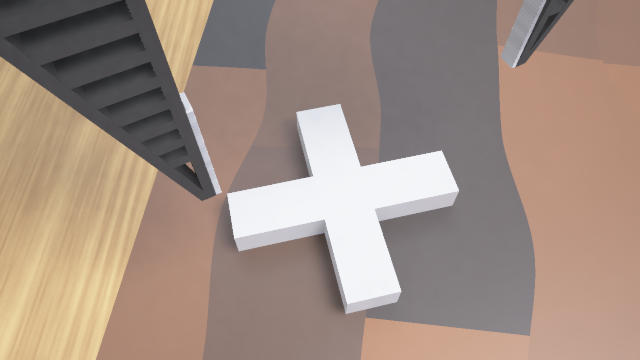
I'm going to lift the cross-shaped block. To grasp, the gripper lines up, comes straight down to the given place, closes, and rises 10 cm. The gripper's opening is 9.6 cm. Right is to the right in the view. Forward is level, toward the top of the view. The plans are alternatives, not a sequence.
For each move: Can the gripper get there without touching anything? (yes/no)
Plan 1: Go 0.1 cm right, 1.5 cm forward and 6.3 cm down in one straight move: no
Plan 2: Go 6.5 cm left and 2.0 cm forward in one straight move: yes
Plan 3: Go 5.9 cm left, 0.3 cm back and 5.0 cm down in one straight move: no
